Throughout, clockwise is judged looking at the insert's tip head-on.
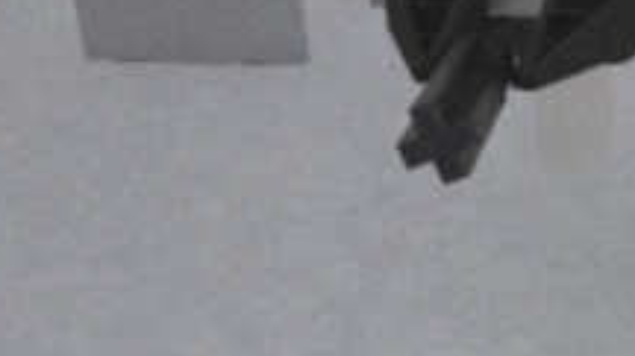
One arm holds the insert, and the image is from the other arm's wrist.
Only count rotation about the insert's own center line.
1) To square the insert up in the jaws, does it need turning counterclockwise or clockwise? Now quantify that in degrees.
clockwise, 25 degrees
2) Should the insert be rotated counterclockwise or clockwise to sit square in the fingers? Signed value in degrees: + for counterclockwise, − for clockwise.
-25
